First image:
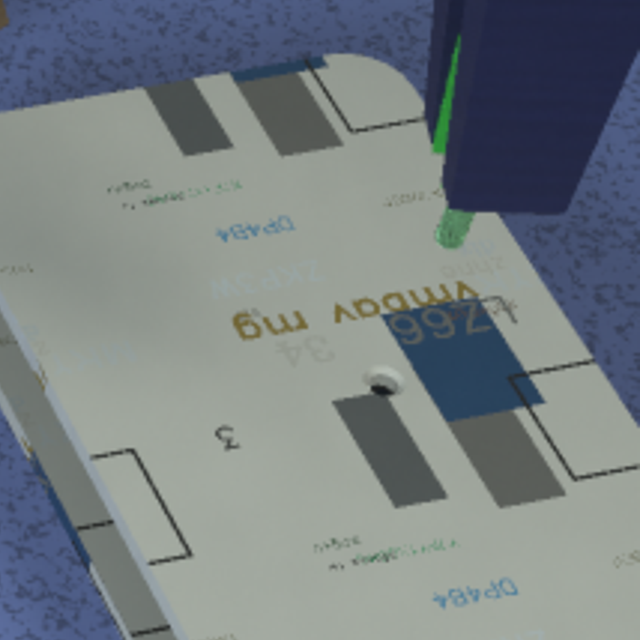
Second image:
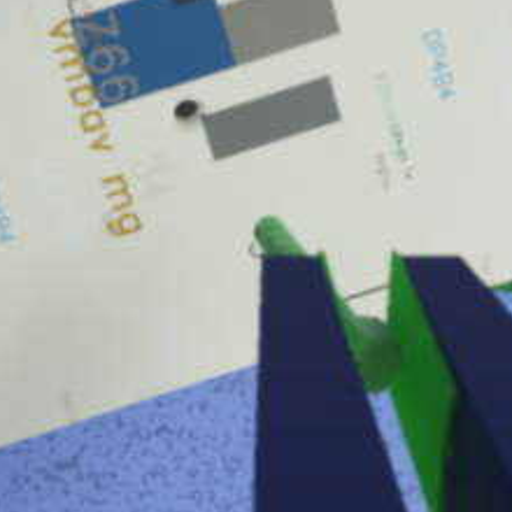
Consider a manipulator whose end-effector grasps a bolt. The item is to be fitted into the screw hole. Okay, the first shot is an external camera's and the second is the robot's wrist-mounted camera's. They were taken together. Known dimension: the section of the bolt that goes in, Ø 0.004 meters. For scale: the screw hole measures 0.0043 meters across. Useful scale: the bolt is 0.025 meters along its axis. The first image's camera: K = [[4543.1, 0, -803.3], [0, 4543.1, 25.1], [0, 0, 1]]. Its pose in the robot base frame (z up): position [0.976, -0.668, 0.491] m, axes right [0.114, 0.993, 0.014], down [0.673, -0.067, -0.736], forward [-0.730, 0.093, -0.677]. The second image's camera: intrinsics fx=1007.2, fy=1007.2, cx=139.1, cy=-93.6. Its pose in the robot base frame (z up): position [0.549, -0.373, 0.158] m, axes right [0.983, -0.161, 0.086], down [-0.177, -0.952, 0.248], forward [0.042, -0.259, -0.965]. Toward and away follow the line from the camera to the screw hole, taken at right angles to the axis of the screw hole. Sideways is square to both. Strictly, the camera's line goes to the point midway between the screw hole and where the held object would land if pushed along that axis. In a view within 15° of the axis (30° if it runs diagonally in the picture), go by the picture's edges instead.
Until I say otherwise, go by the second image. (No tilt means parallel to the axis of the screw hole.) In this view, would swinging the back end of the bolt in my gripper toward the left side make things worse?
No
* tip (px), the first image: (448, 238)
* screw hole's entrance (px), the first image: (384, 381)
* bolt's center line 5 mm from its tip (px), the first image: (457, 218)
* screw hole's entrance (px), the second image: (187, 114)
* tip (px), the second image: (267, 229)
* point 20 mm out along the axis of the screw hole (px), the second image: (207, 181)
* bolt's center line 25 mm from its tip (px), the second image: (372, 366)
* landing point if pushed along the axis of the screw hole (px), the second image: (220, 104)
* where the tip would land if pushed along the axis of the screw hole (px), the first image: (400, 408)

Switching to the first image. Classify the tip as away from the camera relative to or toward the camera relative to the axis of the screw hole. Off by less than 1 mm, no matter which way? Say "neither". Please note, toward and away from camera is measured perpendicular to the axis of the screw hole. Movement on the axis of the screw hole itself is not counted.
toward

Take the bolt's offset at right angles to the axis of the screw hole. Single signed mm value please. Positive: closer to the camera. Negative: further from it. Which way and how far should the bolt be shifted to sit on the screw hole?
-4

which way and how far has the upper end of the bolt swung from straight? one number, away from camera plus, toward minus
-11°

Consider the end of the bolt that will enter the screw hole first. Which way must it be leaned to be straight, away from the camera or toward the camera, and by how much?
Toward the camera, 11°
